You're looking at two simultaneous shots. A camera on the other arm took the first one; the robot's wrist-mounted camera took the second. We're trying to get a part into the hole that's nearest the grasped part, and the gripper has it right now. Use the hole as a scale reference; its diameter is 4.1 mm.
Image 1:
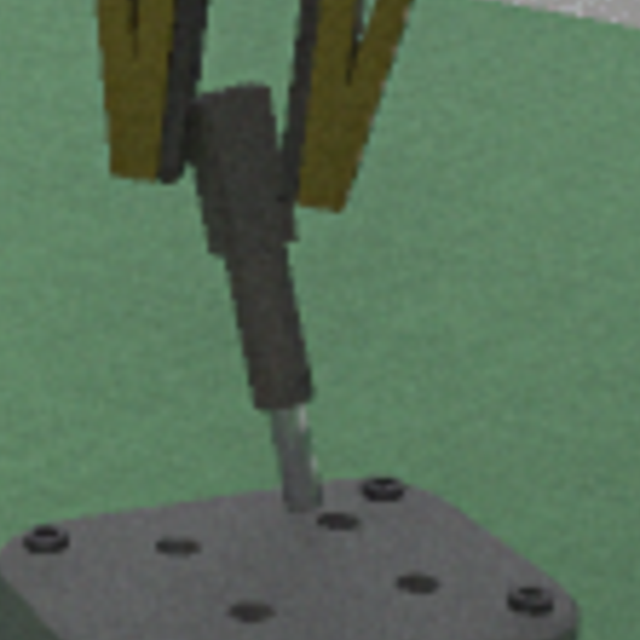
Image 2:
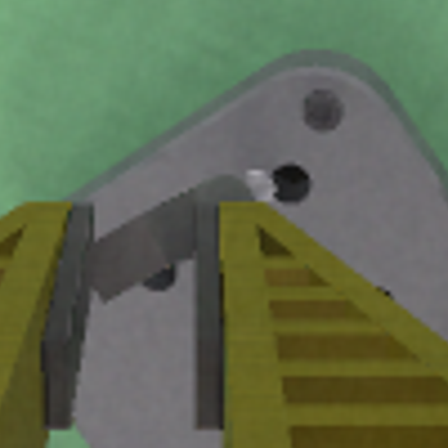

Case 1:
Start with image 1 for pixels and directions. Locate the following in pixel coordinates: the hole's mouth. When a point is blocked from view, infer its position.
[339, 521]
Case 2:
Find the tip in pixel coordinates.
[305, 506]
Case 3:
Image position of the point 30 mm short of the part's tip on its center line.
[241, 184]
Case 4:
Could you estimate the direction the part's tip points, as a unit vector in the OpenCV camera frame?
[0.19, 0.96, 0.22]
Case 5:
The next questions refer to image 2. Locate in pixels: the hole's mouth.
[290, 184]
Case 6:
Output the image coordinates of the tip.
[257, 188]
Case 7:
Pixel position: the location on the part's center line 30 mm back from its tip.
[155, 241]
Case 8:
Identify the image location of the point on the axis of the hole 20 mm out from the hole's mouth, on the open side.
[280, 232]
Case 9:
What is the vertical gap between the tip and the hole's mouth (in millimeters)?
1 mm
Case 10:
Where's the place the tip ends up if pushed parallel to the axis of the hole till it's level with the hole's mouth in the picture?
[258, 185]
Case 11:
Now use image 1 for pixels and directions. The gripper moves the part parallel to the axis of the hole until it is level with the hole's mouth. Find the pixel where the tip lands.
[304, 519]
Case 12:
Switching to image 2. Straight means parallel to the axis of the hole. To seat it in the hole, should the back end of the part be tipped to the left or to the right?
right
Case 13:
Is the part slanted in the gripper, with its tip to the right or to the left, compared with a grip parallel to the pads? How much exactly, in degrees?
right, 18°
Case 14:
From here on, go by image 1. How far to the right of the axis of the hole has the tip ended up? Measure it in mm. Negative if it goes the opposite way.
-3
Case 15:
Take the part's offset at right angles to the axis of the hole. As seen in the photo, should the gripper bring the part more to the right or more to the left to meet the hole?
It should bring it more to the right.
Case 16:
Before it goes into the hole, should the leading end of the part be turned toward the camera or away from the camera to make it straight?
away
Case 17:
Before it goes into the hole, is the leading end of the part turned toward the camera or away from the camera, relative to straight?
toward
